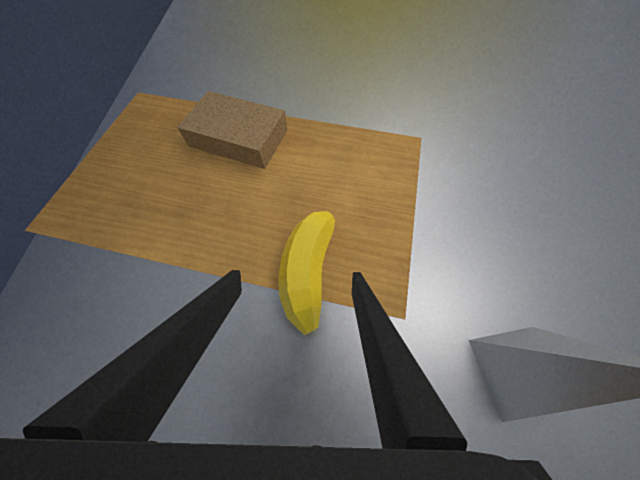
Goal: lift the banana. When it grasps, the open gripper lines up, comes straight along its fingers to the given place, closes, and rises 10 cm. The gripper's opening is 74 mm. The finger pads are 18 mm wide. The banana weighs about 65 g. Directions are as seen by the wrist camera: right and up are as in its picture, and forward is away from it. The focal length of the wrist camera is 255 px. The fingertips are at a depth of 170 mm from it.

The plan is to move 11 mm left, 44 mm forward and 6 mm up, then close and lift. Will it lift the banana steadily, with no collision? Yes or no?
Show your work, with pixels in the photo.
Open fingertips: (244, 265) and (332, 267)
Their height above the table: 17 mm
Way in: clear.
The fingers overlap it by 24 mm from their tips.
Width at the pads: 36 mm
Once gripped, the pads press on it about 5° from head-on.
Weight: about 65 g
Center of mass: (305, 262)
The pads can hold that.
Answer: Yes

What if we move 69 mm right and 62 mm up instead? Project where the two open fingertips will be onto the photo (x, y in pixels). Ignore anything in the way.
(344, 188) and (455, 189)

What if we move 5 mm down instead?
(241, 289) and (351, 291)
